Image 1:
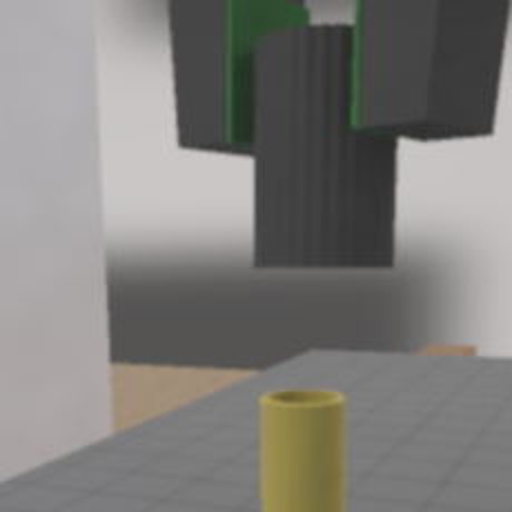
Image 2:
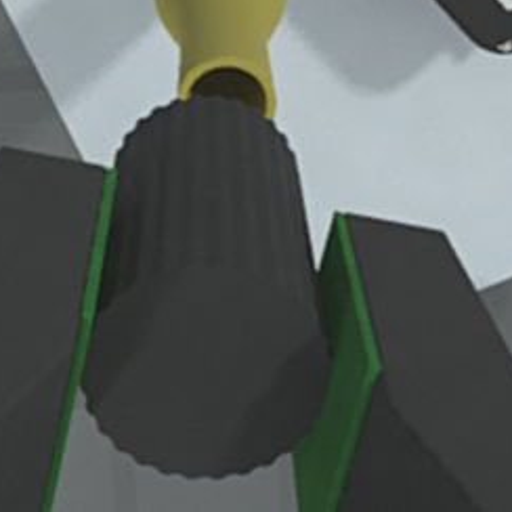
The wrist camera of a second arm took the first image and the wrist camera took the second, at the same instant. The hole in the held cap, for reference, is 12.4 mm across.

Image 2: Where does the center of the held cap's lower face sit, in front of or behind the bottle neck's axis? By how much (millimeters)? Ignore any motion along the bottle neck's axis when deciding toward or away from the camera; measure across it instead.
behind, 1 mm

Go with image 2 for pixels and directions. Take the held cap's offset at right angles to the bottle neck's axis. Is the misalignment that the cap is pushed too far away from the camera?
Yes

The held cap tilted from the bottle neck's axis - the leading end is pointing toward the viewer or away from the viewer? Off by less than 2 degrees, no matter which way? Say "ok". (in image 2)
toward

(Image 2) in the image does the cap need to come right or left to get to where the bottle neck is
right

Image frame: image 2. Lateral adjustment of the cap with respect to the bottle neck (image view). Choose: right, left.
Right
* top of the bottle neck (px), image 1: [302, 396]
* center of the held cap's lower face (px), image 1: [322, 267]
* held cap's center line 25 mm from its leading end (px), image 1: [327, 56]
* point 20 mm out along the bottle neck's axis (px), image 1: [302, 237]
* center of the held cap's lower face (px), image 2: [205, 181]
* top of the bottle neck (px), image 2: [226, 104]
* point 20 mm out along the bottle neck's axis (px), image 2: [231, 190]
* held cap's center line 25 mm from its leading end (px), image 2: [205, 358]
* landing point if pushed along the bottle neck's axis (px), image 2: [205, 113]
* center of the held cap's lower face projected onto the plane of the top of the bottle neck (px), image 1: [322, 396]
